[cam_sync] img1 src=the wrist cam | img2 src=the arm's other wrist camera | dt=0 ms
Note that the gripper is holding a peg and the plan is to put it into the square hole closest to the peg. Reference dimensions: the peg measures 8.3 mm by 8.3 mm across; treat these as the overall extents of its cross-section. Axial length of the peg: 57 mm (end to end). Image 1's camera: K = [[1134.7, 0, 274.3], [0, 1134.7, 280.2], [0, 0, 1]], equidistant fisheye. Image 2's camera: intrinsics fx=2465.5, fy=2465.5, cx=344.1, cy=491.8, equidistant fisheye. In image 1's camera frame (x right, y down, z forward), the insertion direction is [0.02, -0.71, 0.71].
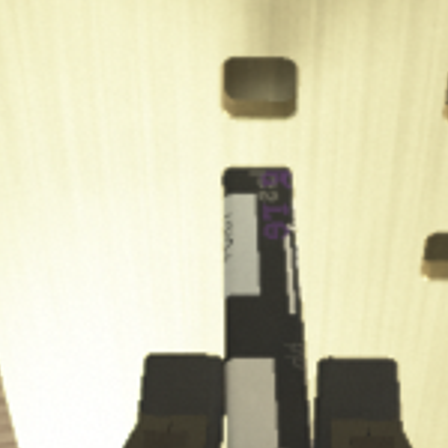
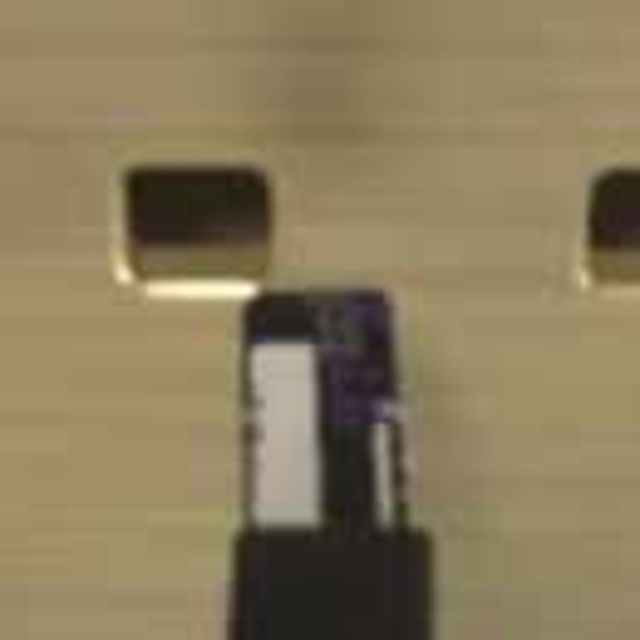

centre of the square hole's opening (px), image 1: [259, 89]
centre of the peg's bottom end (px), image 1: [256, 191]
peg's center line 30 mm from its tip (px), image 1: [265, 392]
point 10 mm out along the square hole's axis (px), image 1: [257, 138]
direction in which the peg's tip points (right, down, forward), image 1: [-0.04, -0.73, 0.68]
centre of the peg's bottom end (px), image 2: [317, 348]
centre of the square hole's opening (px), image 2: [195, 230]
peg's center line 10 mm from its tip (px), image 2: [322, 464]
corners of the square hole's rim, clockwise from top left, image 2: [114, 168], [271, 168], [274, 289], [123, 289]
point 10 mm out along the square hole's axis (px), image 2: [186, 340]
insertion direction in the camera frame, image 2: [0.01, -0.70, 0.71]
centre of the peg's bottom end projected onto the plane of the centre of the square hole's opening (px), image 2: [320, 229]
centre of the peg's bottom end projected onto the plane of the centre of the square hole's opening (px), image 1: [259, 136]
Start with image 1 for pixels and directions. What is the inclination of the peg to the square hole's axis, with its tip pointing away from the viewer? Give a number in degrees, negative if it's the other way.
-2.3
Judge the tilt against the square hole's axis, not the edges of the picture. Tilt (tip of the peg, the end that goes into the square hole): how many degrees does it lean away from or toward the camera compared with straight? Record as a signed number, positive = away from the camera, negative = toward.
-2.3°
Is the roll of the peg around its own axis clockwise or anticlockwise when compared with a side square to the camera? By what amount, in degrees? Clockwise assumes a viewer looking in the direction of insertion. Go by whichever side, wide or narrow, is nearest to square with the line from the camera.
clockwise, 2.3 deg
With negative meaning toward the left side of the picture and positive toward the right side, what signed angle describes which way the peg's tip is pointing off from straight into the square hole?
-3.4°
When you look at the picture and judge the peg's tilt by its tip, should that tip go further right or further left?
The tip should go further right.
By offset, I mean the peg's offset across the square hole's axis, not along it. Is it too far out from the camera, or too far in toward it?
Too far out from the camera, 7 mm.
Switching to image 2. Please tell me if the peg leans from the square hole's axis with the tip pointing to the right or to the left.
left
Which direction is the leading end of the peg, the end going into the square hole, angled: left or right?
left
